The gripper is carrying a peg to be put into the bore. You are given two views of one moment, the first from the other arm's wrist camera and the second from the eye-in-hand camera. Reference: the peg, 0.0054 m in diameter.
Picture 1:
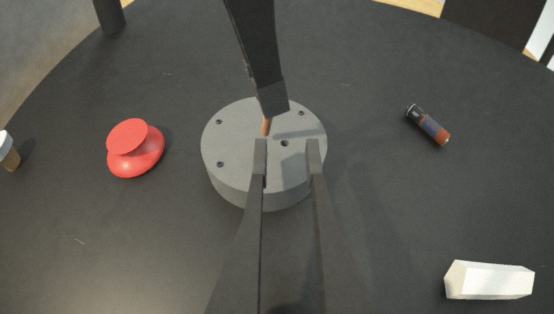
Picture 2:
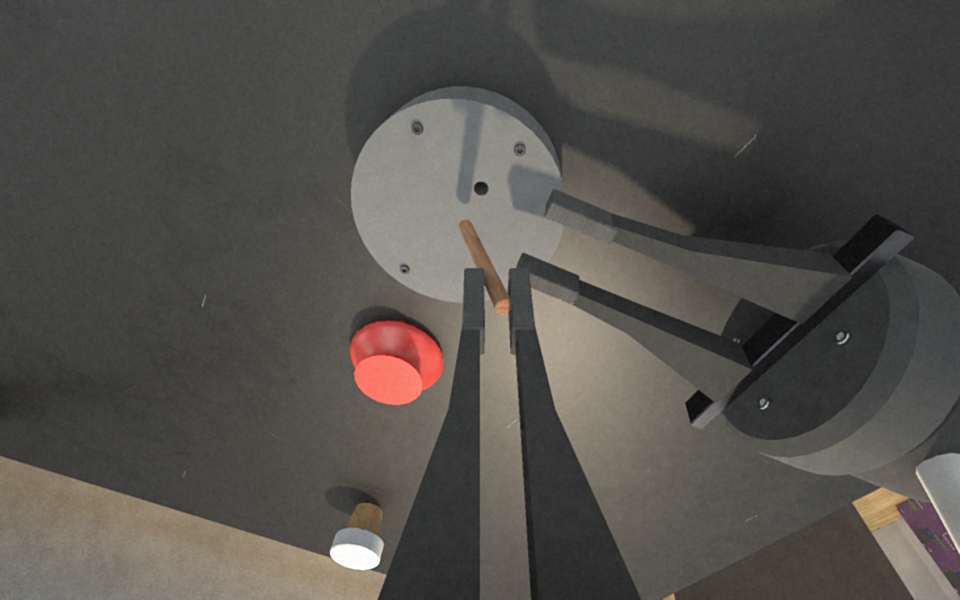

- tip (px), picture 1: (265, 133)
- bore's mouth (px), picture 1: (284, 143)
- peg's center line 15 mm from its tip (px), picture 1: (267, 122)
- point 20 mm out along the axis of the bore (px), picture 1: (286, 122)
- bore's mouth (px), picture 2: (481, 188)
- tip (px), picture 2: (464, 225)
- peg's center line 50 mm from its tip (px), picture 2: (498, 295)
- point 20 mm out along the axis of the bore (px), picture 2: (476, 208)
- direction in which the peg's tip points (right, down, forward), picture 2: [-0.23, -0.56, 0.80]
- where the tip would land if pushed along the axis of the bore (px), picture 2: (467, 216)
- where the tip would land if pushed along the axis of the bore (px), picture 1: (265, 141)
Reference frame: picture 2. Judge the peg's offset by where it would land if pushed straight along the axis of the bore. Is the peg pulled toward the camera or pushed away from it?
pushed
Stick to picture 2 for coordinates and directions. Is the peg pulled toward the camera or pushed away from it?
pushed
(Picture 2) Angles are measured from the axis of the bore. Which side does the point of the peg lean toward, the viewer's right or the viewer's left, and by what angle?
The viewer's left, 18.0°
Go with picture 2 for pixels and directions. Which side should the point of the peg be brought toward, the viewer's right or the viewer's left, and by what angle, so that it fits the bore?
The viewer's right, 18.0°
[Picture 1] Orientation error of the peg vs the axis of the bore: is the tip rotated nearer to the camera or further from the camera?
further
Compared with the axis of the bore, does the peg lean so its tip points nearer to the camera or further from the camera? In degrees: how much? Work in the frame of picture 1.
further, 17.5°
